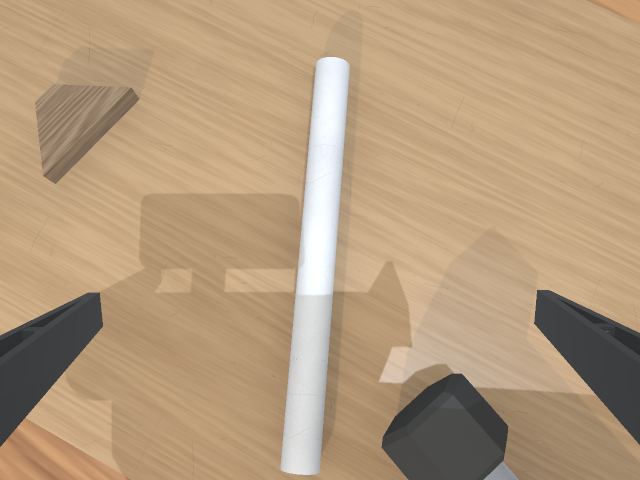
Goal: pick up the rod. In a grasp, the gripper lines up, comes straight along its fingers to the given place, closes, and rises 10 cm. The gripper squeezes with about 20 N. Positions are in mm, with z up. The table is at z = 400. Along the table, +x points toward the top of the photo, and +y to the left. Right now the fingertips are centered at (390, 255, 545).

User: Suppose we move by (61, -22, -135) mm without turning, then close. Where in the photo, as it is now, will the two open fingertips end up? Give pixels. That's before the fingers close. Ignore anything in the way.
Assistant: (257, 206) and (468, 205)

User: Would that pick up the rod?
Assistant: Yes.
